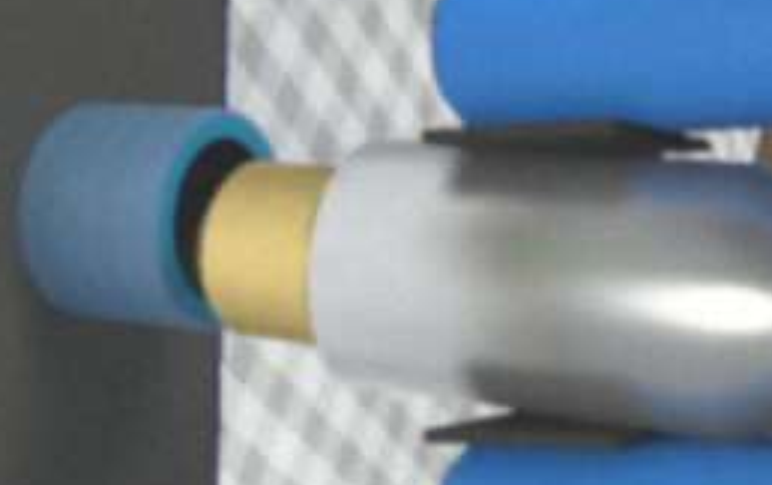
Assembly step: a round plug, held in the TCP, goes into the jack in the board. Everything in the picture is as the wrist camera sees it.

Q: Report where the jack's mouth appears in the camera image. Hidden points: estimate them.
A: (223, 220)
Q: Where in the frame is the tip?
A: (234, 246)
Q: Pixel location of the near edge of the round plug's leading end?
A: (197, 243)
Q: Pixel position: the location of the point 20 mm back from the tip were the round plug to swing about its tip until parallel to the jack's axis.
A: (443, 264)
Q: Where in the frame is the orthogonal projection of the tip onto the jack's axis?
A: (284, 225)
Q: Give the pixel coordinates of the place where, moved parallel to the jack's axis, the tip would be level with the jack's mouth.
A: (171, 240)
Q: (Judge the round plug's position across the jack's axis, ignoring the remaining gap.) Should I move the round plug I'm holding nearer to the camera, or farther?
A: I should move it farther.
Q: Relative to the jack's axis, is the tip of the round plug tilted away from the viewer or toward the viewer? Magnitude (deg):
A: 1° away
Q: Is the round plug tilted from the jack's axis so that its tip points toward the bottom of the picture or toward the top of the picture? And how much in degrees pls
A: 1° up
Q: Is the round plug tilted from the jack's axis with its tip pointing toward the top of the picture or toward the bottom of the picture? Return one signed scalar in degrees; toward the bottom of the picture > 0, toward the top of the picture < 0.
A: -1
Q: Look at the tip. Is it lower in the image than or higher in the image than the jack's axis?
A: Lower
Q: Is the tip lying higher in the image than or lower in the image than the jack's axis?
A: Lower
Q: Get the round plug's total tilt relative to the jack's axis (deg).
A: 2
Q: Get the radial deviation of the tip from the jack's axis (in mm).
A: 7.8
